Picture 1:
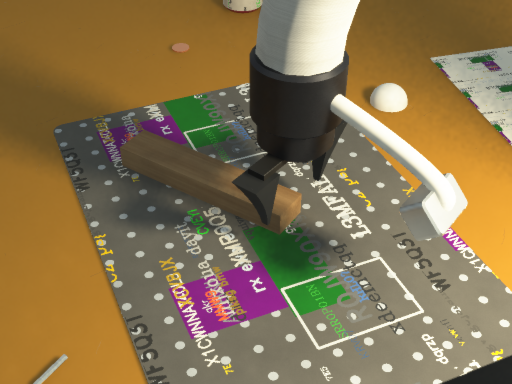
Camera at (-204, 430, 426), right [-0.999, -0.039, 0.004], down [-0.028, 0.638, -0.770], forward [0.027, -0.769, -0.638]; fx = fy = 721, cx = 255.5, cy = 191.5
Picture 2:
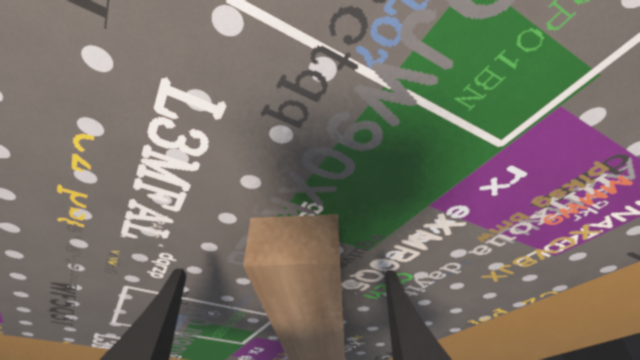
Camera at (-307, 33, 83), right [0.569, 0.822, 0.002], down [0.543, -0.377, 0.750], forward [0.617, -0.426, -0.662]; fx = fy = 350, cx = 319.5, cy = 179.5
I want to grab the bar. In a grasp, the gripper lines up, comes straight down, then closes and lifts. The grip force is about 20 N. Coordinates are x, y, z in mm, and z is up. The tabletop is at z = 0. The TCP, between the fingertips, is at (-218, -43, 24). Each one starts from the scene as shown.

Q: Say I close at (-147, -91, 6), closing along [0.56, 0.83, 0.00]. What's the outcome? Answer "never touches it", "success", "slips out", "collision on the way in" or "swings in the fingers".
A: success

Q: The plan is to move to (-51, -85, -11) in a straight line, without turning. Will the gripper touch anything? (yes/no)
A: yes

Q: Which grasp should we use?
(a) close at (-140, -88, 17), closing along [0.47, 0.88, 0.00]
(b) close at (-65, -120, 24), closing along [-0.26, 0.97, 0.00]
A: (a)

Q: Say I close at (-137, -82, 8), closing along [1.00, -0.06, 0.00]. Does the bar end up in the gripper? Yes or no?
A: No

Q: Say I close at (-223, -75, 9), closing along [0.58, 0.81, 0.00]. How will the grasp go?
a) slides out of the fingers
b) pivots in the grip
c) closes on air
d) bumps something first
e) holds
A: d

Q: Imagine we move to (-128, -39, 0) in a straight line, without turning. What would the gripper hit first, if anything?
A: The bar

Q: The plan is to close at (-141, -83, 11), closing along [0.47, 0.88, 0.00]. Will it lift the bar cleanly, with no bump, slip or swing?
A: Yes

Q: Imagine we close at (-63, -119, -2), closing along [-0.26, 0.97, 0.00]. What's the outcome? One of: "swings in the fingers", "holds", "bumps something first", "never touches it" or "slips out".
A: bumps something first

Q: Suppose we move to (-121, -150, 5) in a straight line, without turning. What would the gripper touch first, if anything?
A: The bar
